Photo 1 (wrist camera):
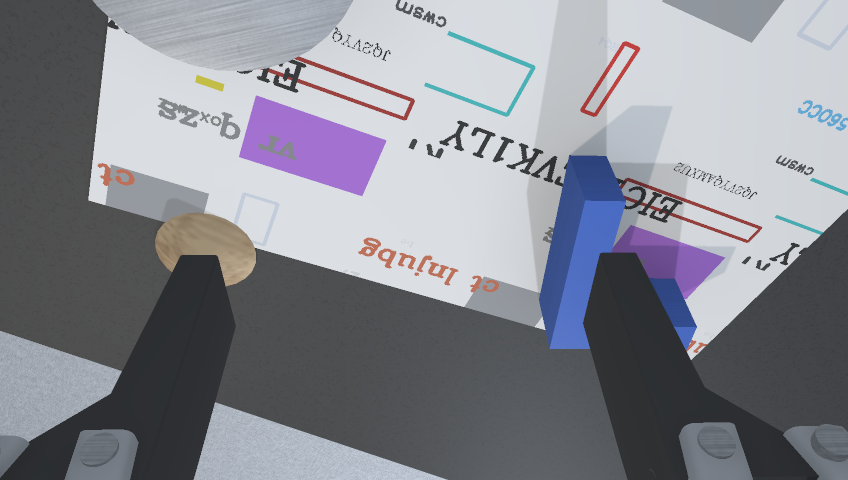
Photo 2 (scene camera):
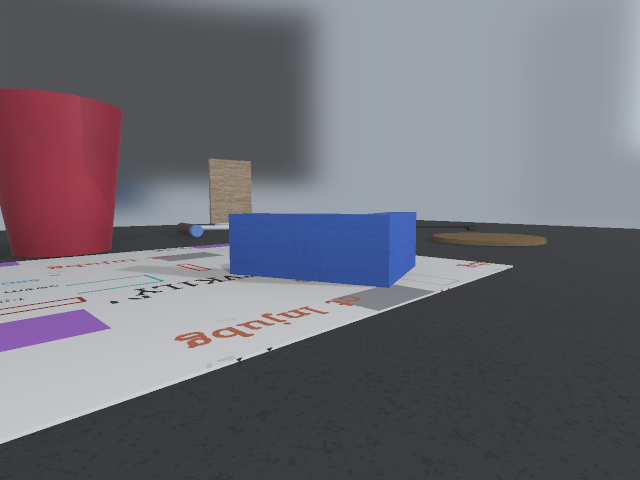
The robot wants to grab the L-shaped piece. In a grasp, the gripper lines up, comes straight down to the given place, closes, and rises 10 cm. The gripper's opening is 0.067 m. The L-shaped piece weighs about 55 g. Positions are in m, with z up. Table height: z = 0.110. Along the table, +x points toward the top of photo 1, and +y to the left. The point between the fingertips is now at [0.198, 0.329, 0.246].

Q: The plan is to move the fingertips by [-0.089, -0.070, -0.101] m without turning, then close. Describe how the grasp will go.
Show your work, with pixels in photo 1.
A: Open fingertips: [504, 272] and [674, 271]
Their height above the table: 0.035 m
Way in: clear.
Between the pads: nothing. They close 0.004 m short of it.
Answer: The fingers miss it, and close on air.

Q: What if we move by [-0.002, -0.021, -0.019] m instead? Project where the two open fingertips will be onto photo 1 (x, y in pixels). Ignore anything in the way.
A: [348, 234] and [668, 232]

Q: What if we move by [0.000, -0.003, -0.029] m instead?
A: [271, 199] and [577, 197]

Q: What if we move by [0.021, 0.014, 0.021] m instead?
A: [64, 291] and [550, 288]

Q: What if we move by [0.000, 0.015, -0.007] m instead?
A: [159, 267] and [507, 265]

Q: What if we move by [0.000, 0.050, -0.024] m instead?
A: [11, 215] and [330, 213]

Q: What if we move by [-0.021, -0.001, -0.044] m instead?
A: [283, 230] and [544, 229]
